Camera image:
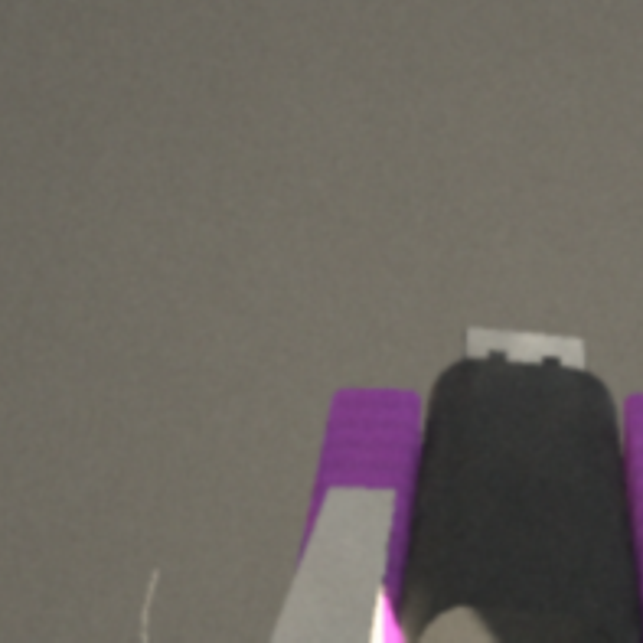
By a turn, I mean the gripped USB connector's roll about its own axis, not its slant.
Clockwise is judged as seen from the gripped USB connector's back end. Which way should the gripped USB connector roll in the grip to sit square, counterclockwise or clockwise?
Counterclockwise
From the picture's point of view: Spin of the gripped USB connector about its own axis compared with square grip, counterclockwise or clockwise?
Clockwise
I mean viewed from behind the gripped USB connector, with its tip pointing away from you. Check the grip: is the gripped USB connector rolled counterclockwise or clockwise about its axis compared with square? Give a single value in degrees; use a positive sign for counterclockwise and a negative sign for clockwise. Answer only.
-5
